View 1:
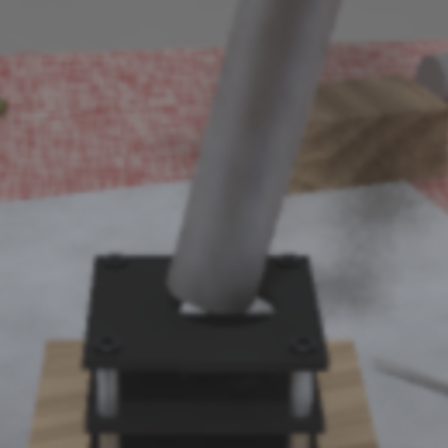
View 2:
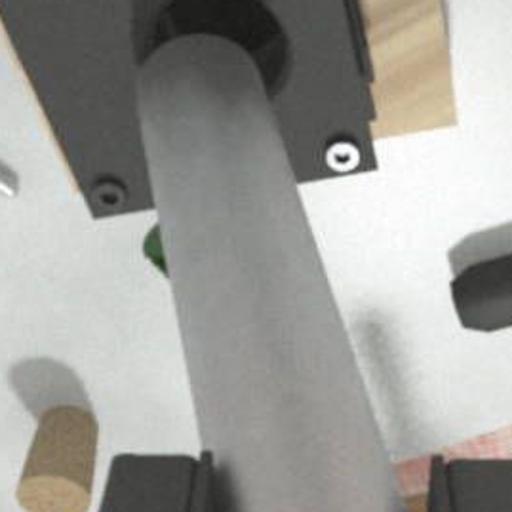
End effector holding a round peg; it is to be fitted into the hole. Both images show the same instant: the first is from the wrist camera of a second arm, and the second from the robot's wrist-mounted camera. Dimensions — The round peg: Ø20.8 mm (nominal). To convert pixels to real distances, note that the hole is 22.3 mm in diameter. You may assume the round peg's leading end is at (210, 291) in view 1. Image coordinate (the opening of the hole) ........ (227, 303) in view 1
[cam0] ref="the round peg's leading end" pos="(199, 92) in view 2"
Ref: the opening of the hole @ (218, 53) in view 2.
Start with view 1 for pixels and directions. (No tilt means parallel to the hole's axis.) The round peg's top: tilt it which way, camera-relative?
Away from the camera.
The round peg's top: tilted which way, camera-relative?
Toward the camera.
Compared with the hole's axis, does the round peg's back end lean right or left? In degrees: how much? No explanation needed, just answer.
Right, 12.8°
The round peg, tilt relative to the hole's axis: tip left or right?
Left
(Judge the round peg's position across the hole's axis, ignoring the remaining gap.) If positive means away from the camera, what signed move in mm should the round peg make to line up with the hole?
+4 mm
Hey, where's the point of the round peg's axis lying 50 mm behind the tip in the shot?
(265, 88)
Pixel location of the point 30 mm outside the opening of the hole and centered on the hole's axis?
(229, 183)
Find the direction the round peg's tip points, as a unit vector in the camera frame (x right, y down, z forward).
[-0.21, 0.82, 0.54]
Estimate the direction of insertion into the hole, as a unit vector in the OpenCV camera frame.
[0.01, 0.86, 0.51]
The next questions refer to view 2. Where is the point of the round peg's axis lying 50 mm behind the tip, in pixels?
(250, 288)
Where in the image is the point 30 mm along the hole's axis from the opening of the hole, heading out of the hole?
(203, 160)
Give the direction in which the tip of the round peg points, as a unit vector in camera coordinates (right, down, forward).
[-0.22, -0.71, 0.67]
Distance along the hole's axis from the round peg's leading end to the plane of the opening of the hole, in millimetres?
5 mm
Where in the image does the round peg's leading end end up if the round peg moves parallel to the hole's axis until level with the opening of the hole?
(201, 76)
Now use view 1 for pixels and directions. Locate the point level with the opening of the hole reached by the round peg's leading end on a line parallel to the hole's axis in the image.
(210, 310)
